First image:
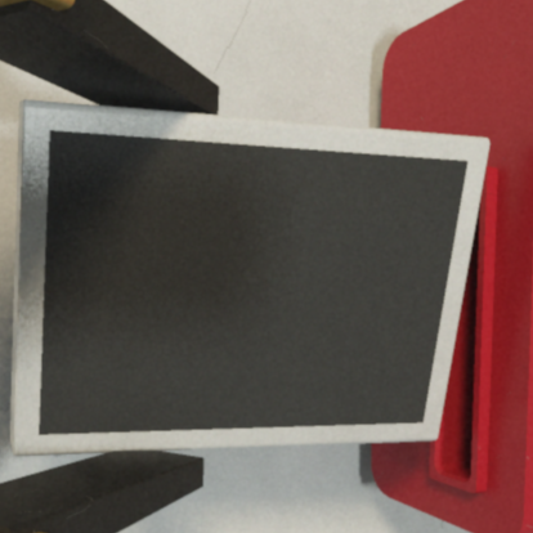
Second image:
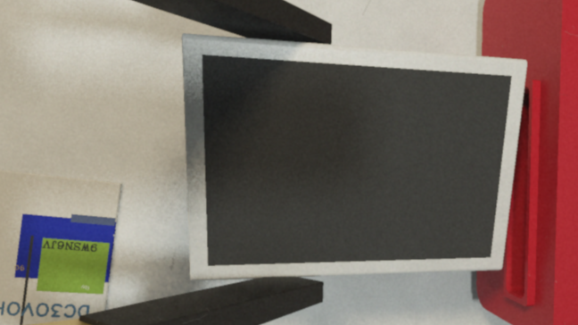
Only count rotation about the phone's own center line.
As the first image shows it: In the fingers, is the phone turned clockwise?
Yes

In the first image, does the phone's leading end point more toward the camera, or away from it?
Away

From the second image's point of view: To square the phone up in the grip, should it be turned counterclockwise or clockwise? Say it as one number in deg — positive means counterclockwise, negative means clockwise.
12

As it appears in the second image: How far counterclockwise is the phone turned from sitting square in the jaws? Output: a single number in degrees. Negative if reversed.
-12

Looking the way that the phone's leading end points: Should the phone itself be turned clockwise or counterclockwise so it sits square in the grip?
Counterclockwise
